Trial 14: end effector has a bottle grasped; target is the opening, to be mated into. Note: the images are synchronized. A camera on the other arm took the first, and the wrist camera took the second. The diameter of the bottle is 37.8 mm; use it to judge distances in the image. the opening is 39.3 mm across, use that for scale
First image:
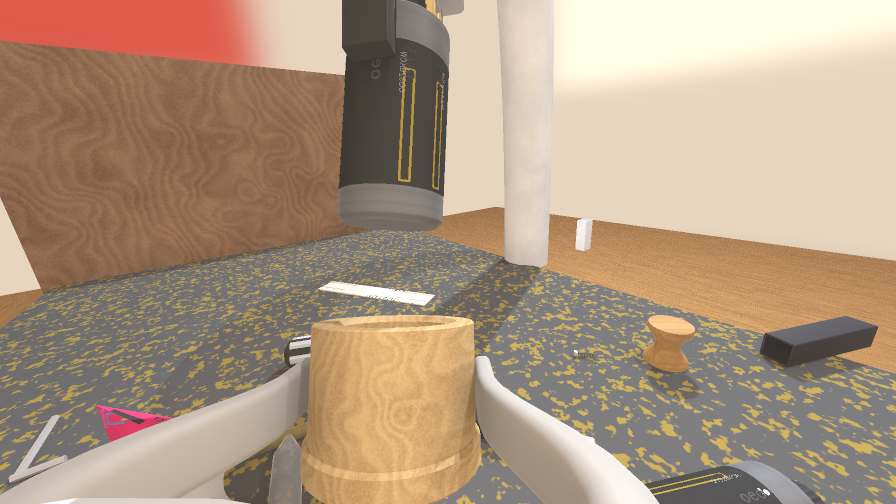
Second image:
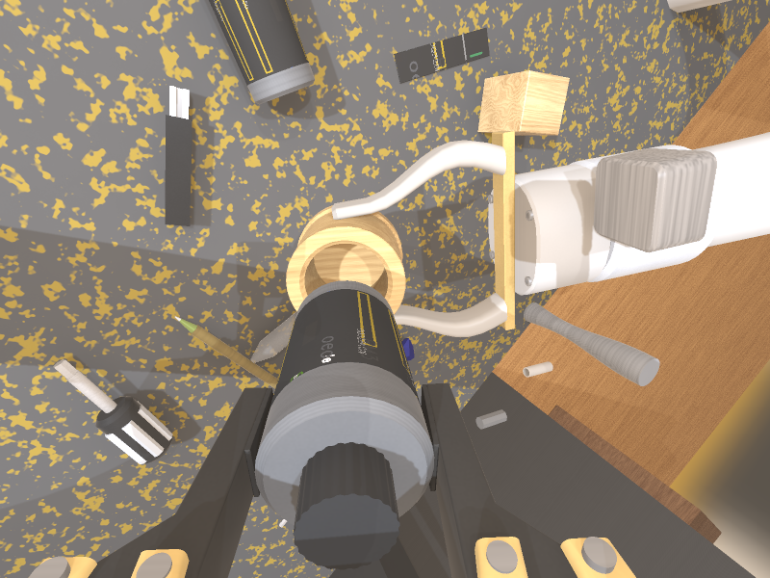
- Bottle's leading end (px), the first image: (390, 226)
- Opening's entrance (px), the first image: (395, 320)
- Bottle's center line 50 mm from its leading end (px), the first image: (397, 93)
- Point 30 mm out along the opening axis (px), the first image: (396, 238)
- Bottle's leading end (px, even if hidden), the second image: (345, 325)
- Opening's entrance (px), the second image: (346, 285)
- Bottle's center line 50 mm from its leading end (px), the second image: (346, 409)
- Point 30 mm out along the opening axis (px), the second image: (342, 315)
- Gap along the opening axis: 34.3 mm
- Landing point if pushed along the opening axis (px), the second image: (349, 288)
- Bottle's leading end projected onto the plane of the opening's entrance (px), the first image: (389, 321)
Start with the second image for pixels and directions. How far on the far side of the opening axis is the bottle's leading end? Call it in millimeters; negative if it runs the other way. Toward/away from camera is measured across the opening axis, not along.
1.5
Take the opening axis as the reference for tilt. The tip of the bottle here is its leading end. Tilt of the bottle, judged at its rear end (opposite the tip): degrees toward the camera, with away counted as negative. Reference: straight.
4°
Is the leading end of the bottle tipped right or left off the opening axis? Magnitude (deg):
Left, 3 degrees
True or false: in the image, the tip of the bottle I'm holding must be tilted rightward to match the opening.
True
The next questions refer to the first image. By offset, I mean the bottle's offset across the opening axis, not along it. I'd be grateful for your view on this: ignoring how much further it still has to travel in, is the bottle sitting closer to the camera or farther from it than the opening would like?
closer
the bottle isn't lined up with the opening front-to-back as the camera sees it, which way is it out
forward, toward the camera
